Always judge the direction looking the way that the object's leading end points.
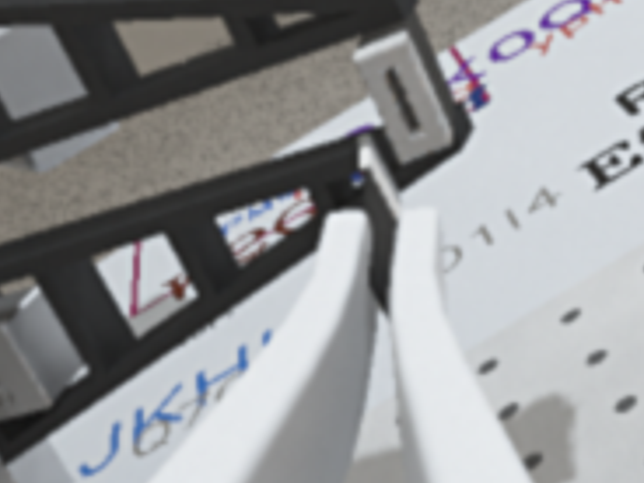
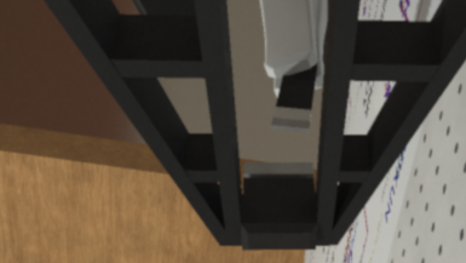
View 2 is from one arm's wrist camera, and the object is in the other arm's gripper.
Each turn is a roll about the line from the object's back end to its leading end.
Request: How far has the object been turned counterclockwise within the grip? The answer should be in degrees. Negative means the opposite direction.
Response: 21
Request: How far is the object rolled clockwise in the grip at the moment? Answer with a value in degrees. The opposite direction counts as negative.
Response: -21
